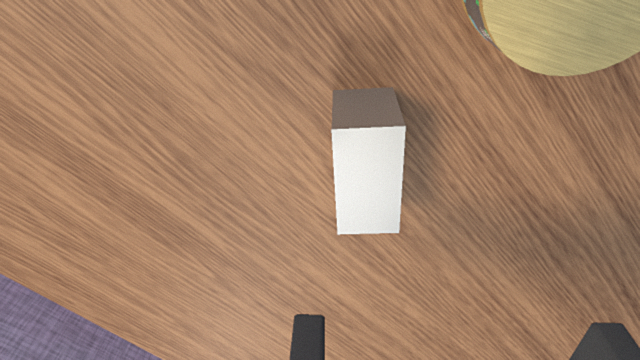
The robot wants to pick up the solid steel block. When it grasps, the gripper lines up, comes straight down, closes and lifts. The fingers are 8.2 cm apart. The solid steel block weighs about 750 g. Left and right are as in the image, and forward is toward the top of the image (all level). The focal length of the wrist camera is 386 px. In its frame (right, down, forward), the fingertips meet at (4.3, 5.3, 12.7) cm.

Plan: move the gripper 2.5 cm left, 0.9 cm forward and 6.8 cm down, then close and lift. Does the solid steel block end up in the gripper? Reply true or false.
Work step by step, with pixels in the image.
Open fingertips: (276, 193) and (452, 196)
Their height above the table: 5.7 cm
Way in: clear.
Between the pads: nothing. They close 1.0 cm short of it.
Answer: false

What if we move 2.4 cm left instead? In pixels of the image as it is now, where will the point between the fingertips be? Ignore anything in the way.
(376, 338)

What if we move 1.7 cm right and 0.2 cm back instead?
(500, 347)

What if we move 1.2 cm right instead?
(485, 342)
